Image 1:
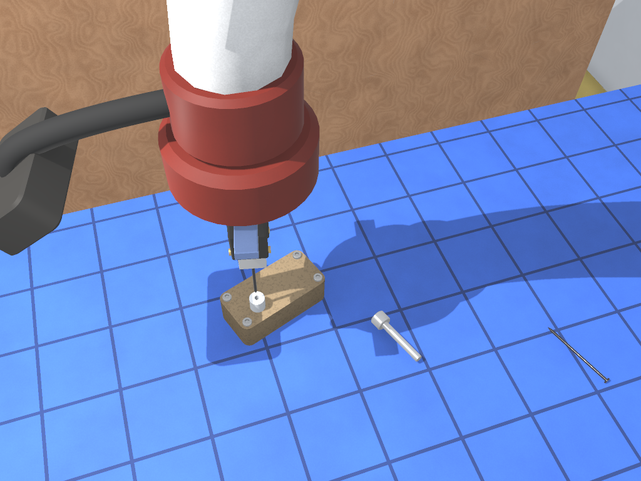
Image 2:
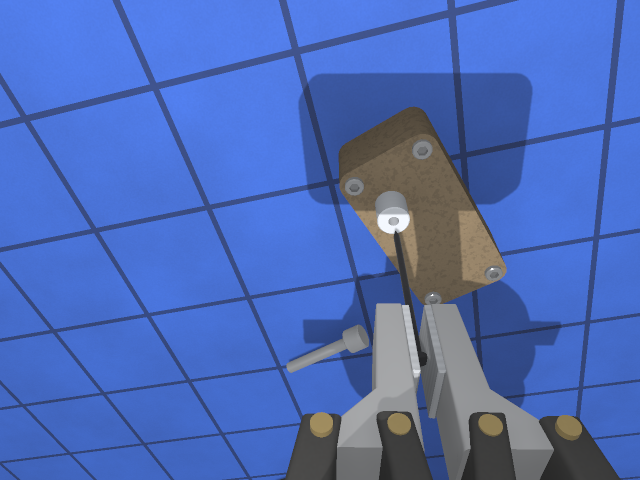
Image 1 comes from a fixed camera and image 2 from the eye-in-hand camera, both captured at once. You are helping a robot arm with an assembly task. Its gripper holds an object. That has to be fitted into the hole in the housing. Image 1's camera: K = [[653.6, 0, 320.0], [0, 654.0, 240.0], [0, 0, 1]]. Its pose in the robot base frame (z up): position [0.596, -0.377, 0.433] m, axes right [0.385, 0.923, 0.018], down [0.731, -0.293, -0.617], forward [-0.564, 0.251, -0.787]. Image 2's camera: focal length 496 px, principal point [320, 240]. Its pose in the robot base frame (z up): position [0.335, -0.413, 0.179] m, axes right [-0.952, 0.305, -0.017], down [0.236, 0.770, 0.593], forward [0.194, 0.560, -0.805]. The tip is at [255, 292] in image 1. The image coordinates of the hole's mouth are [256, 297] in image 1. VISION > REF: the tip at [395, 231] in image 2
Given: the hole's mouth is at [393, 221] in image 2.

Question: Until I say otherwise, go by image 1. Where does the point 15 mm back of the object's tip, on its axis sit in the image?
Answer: [254, 280]
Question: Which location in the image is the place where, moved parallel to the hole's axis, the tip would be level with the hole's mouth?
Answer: [256, 297]
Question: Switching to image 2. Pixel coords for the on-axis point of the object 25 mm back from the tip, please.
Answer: [404, 279]
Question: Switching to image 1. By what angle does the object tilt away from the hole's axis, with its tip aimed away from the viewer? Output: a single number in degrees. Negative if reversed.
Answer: 0
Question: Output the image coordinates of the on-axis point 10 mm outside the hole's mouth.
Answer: [256, 290]
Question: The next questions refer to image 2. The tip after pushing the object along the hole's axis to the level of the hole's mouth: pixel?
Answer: [393, 220]
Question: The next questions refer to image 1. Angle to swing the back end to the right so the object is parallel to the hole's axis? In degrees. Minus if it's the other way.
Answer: 0
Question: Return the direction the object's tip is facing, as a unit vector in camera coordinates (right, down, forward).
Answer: [-0.02, 0.62, 0.79]
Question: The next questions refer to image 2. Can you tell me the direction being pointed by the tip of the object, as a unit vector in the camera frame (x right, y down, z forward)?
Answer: [0.02, -0.59, 0.81]
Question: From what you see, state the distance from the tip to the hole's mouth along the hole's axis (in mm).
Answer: 6.4 mm
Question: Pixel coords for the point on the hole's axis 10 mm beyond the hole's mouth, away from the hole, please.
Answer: [396, 238]
